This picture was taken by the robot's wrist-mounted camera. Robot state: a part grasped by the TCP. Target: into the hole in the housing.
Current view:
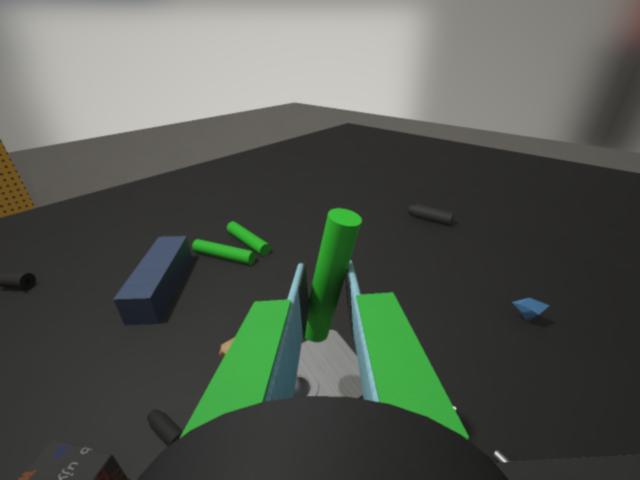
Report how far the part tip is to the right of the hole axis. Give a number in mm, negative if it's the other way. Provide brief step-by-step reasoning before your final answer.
Tip at (315, 331), hole at (296, 387)
Gap along the axis ≈ 44.1 mm
Pushed straight in, it lands at (321, 379)
Its miss has a component of 25.7 px to the right
Scale that way ≈ 1.63 px/mm
Offset = 25.7 / 1.63 = 15.8 mm
=> 15.8

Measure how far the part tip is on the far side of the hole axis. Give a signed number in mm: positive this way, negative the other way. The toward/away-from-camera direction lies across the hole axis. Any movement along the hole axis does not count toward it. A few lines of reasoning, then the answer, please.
Tip at (315, 331), hole at (296, 387)
Gap along the axis ≈ 44.1 mm
Pushed straight in, it lands at (321, 379)
Its miss has a component of 2.4 px further from the camera
Scale that way ≈ 1.44 px/mm
Offset = 2.4 / 1.44 = 1.7 mm
=> 1.7

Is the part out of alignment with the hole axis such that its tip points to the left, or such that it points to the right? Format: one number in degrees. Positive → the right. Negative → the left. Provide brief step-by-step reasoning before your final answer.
Tip at (315, 331)
50 mm back along its center line: (334, 259)
If it were straight, that would be at (305, 258)
The difference has a component of 27.7 px to the right
At about 2.14 px/mm, that's 27.7 / 2.14 = 12.9 mm
Its rear end leans asin(12.9 / 50) = 15° that way, so its tip points to the left
=> -15

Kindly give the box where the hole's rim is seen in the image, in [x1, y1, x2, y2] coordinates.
[283, 375, 309, 399]

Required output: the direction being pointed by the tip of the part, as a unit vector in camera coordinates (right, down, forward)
[-0.19, 0.81, 0.55]

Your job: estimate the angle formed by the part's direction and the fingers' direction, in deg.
70

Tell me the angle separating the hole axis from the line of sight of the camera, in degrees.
34
